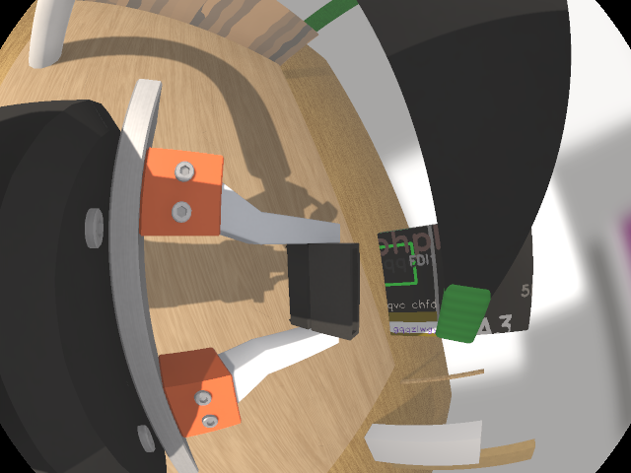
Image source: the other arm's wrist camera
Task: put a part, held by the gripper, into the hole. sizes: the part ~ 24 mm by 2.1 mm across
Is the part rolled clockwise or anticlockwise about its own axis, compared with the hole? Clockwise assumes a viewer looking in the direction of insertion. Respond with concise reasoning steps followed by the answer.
Across its leading end, its midline runs from (378, 232) to (391, 333)
Matched to the hole, that would run from (380, 232) to (389, 335)
So it's rolled about 6° anticlockwise
Final answer: anticlockwise

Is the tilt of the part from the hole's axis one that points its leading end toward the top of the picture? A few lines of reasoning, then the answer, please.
Leading end at (386, 286)
30 mm back along its center line: (523, 273)
If it were straight, that would be at (522, 292)
The difference has a component of 17.8 px toward the top of the picture
At about 5.18 px/mm, that's 17.8 / 5.18 = 3.4 mm
Its rear end leans asin(3.4 / 30) = 7° that way, so its leading end points toward the bottom of the picture
Final answer: no

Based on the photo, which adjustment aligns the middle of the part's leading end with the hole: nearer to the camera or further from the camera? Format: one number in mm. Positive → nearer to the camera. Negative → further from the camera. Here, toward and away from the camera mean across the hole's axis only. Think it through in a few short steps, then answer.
Leading end at (386, 286), hole at (355, 292)
Gap along the axis ≈ 12.0 mm
Pushed straight in, it lands at (339, 281)
Its miss has a component of 16.6 px nearer to the camera
Scale that way ≈ 1.73 px/mm
Offset = 16.6 / 1.73 = 9.6 mm
Final answer: -9.6

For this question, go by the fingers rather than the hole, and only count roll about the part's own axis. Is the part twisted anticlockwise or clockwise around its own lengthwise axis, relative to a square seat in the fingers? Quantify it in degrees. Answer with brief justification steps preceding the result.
Across its leading end, its midline runs from (378, 232) to (391, 333)
Square in the fingers, that would run from (371, 240) to (396, 321)
So it's rolled about 22° clockwise
Final answer: clockwise, 22°

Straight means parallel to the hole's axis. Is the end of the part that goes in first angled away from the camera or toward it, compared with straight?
away

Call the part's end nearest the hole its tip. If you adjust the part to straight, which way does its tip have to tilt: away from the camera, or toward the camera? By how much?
Toward the camera, 2 degrees
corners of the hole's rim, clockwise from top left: (352, 249), (357, 248), (357, 330), (352, 335)
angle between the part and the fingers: 78°
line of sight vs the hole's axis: 65°
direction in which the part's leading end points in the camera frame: [-0.80, 0.13, 0.59]
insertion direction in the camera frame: [-0.81, 0.01, 0.59]
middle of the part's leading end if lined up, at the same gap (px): (396, 297)
